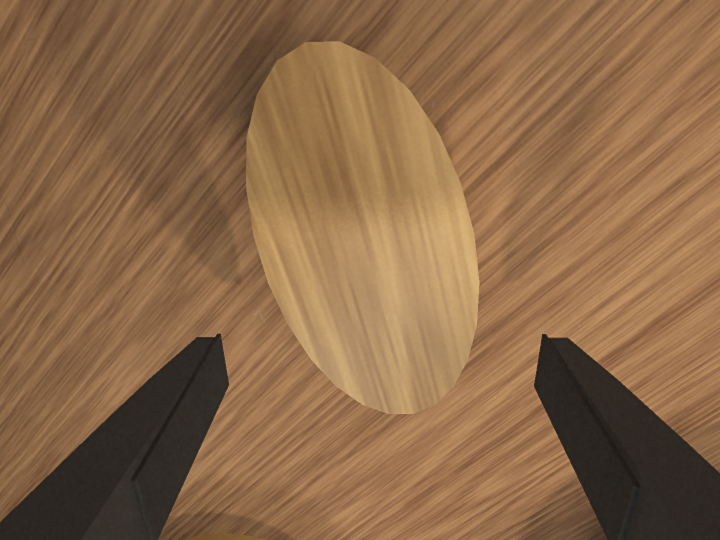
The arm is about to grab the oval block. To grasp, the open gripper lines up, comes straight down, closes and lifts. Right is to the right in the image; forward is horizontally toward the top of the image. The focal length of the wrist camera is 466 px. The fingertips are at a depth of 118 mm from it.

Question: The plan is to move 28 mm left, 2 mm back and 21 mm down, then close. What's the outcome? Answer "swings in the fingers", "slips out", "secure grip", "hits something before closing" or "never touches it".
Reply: hits something before closing

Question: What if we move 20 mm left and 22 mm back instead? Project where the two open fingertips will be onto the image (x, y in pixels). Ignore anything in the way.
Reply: (162, 423) and (449, 425)

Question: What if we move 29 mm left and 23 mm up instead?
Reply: (57, 421) and (431, 424)
